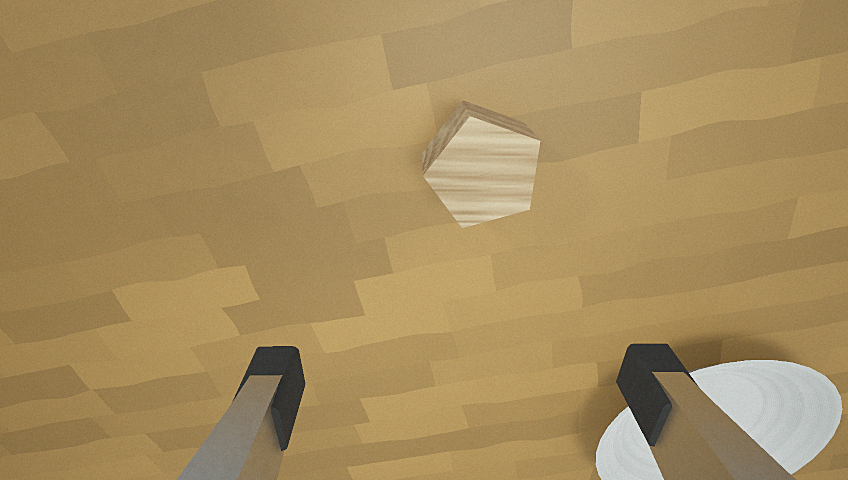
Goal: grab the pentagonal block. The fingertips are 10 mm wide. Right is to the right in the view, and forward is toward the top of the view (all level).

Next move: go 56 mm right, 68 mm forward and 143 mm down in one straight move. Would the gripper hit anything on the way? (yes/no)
yes
